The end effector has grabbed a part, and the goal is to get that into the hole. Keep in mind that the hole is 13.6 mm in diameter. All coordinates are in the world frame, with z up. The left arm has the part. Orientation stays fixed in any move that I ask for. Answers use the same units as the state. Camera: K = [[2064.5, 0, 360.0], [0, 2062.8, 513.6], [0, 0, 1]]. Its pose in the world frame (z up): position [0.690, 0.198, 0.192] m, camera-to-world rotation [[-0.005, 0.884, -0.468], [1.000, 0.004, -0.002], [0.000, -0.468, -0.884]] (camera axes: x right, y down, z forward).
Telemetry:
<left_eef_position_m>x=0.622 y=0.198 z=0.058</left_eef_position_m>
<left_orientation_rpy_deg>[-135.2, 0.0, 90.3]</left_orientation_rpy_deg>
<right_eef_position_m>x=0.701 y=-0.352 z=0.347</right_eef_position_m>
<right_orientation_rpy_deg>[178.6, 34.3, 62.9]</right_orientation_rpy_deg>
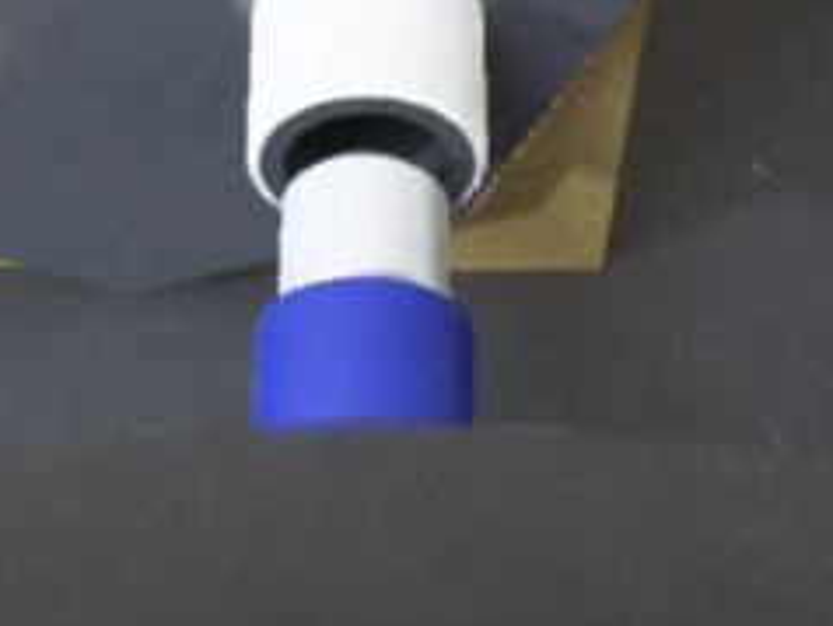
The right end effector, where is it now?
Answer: x=0.701 y=-0.352 z=0.347
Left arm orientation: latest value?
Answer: [-135.2, 0.0, 90.3]
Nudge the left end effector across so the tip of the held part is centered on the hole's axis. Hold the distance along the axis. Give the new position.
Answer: x=0.622 y=0.198 z=0.058
